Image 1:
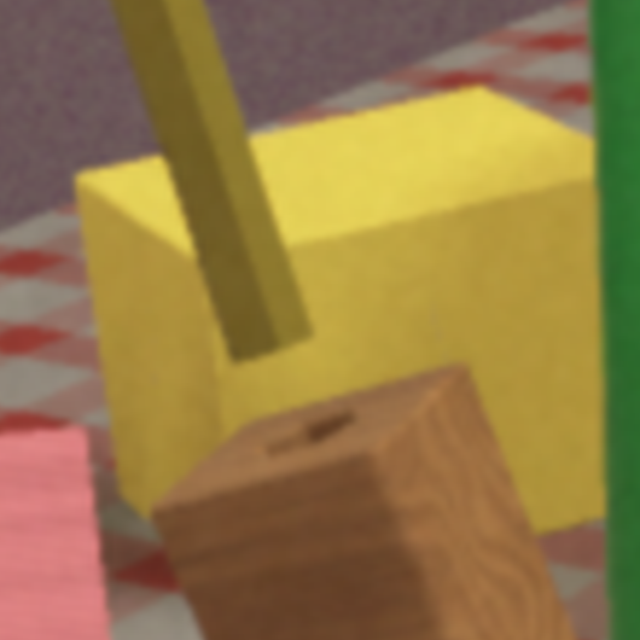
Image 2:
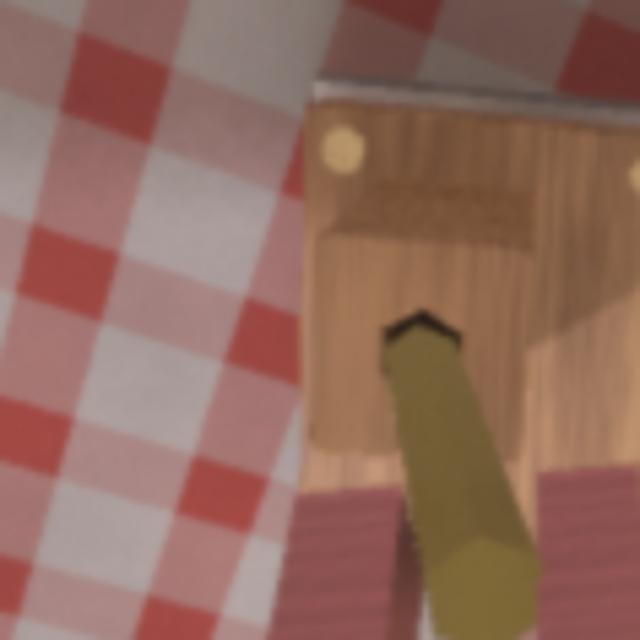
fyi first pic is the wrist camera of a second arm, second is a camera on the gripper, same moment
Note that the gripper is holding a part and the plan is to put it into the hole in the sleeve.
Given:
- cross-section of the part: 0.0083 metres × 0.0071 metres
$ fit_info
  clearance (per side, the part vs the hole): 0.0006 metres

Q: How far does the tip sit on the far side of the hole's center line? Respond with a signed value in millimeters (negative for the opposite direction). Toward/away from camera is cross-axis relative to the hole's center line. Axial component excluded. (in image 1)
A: 0.9

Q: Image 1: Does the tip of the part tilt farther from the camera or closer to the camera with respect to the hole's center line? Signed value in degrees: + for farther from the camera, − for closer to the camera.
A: -7.1

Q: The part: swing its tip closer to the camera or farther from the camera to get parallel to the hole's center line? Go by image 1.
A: farther

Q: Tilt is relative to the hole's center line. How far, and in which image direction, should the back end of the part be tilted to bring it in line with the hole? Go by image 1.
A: 3.8° to the left

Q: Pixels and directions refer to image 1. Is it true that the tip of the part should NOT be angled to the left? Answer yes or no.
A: yes
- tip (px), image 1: (273, 350)
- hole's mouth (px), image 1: (308, 433)
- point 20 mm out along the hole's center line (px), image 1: (222, 225)
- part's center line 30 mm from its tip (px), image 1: (164, 25)
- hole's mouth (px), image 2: (421, 352)
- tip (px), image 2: (422, 365)
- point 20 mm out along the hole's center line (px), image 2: (403, 398)
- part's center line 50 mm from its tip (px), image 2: (466, 524)
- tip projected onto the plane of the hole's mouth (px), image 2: (428, 348)
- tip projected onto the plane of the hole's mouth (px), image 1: (306, 432)

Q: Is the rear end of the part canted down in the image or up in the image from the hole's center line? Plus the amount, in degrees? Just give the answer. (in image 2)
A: down, 0.6°
